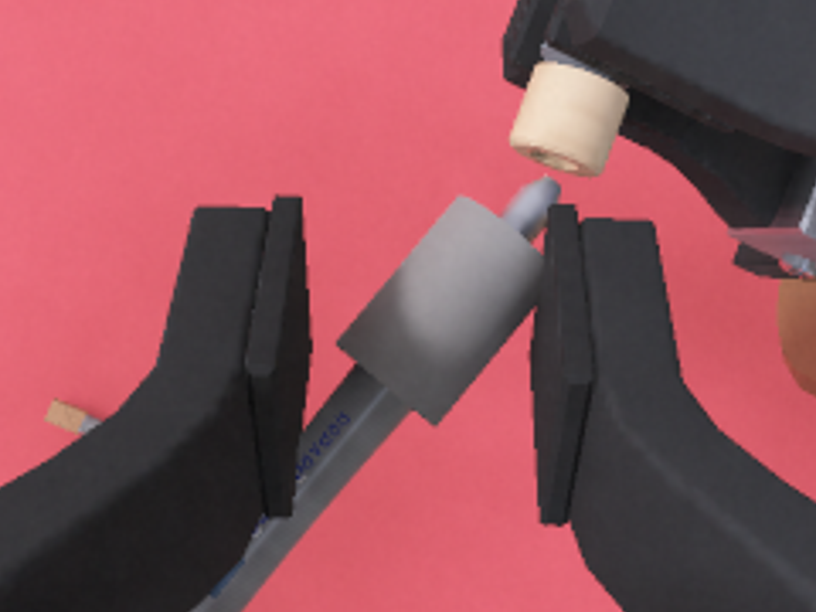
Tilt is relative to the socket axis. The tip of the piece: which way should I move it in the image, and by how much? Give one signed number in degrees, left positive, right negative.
20°
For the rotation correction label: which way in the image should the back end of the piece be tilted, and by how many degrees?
Right, 20°
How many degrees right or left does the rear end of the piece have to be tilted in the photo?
20° right.
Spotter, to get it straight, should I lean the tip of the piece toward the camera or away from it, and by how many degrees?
Toward the camera, 5°
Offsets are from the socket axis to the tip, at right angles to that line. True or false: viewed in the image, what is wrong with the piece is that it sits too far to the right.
True
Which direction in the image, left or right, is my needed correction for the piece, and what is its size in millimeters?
Left, 0.6 mm
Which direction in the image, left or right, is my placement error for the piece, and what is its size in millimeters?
Right, 0.6 mm
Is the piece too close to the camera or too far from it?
Too close
